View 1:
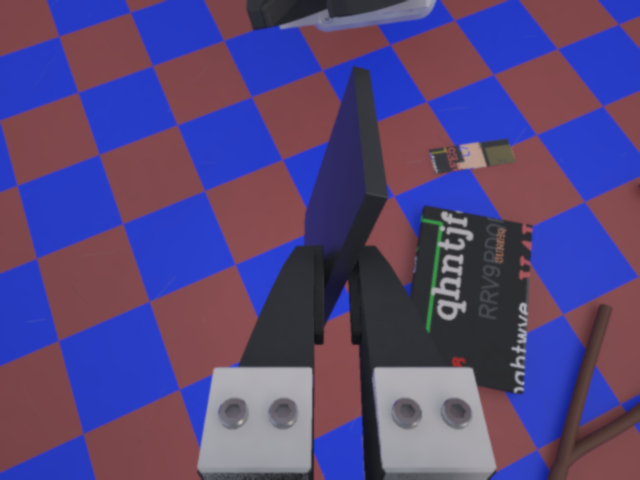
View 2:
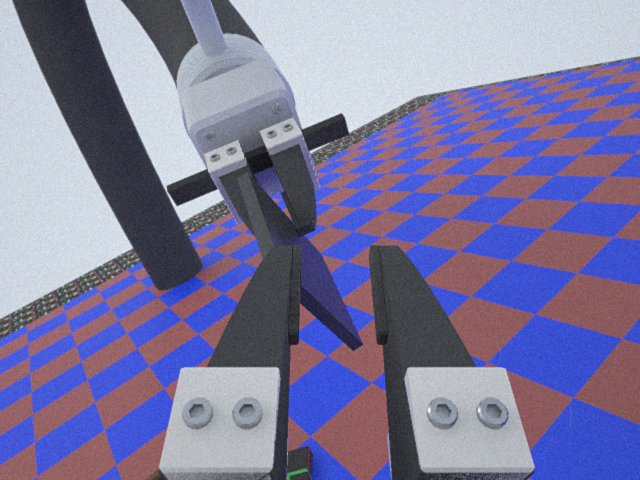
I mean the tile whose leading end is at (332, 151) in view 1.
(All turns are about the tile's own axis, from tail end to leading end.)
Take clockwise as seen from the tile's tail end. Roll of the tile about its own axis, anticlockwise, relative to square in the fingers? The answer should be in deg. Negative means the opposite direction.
-14
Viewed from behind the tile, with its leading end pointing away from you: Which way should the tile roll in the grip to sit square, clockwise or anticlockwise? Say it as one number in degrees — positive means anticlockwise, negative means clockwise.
14
